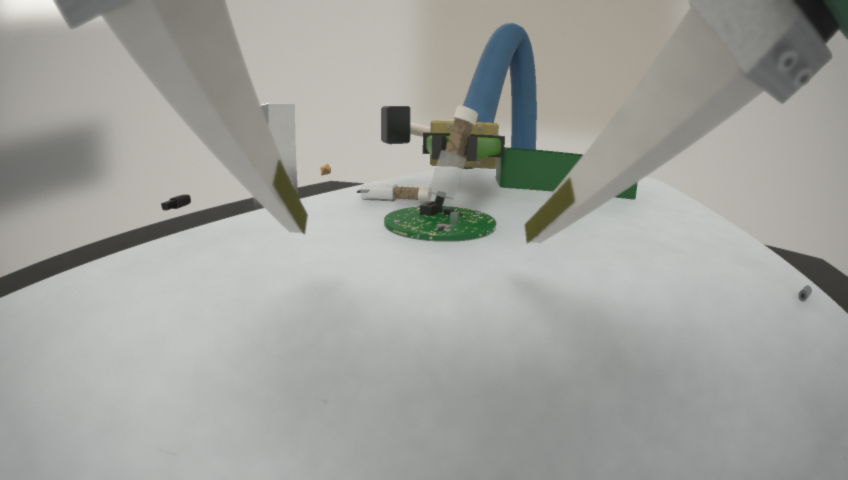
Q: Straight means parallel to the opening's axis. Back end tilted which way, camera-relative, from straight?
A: Away from the camera.
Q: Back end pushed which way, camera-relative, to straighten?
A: Toward the camera.
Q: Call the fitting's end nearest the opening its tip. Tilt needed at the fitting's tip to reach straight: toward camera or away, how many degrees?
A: Away, 7°
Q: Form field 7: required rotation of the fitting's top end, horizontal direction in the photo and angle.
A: Left, 16°
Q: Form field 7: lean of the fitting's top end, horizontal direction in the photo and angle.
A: Right, 16°
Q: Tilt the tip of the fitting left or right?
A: Right
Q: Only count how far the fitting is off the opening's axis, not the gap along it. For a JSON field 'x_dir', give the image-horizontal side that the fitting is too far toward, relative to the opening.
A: right
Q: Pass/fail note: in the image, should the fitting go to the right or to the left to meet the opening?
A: To the left
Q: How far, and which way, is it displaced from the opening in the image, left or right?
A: 5.4 mm right
